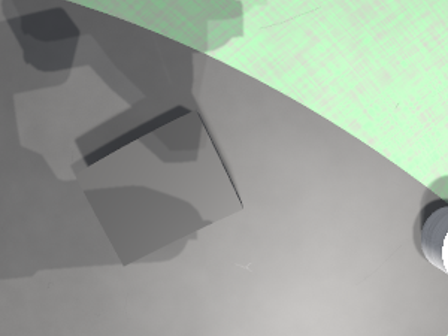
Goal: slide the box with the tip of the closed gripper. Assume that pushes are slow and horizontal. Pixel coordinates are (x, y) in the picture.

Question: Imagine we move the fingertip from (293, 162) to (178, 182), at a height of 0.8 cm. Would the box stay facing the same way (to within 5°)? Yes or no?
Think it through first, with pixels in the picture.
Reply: In the picture, it goes mostly left.
The center of mass is at (161, 187).
The push's line passes through the center of mass.
Pushing left, through the center of mass, slides it with almost no turn.
Answer: Yes
